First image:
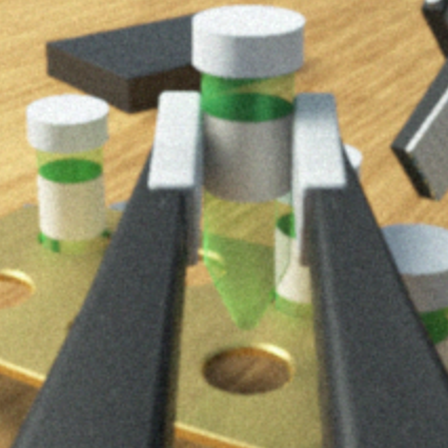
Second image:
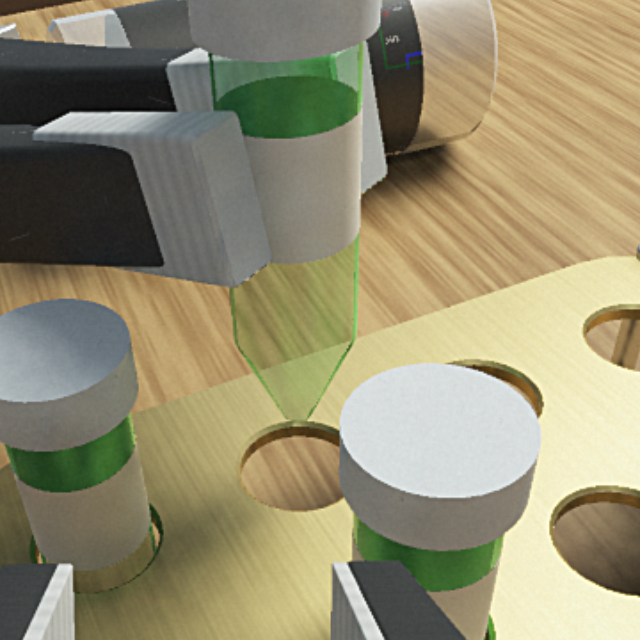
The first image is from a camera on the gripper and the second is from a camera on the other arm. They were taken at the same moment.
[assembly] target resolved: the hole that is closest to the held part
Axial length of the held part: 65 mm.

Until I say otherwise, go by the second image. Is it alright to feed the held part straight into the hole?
Yes. It's lined up and straight, so slide it straight in.
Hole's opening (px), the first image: [247, 368]
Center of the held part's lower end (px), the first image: [247, 324]
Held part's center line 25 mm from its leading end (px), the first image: [247, 217]
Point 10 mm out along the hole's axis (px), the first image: [247, 328]
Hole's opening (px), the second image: [298, 463]
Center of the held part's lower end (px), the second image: [297, 412]
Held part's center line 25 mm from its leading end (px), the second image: [292, 273]
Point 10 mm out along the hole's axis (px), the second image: [297, 417]
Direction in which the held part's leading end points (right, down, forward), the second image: [0.09, 0.75, 0.65]
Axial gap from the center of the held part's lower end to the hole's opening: 1.1 cm
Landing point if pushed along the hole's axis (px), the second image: [298, 463]
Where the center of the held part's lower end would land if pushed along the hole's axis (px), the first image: [247, 368]
